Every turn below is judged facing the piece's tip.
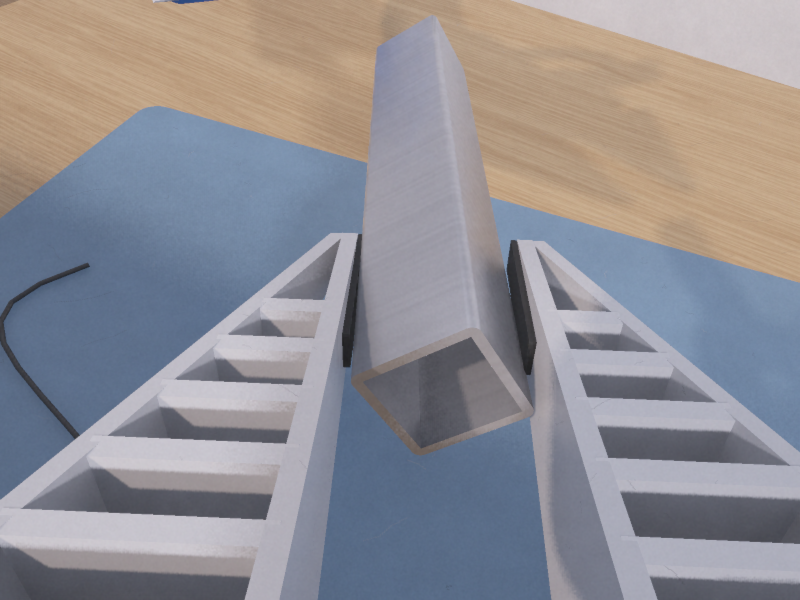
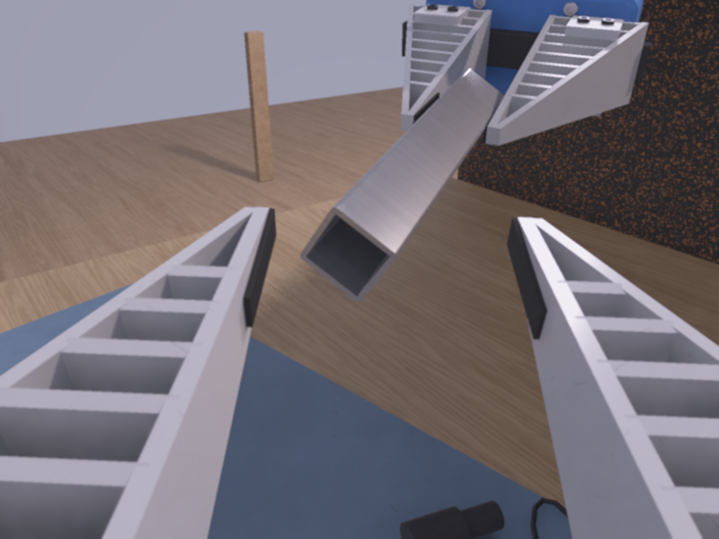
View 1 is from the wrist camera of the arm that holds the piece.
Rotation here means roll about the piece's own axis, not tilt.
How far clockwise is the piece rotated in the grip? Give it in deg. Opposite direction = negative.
+31
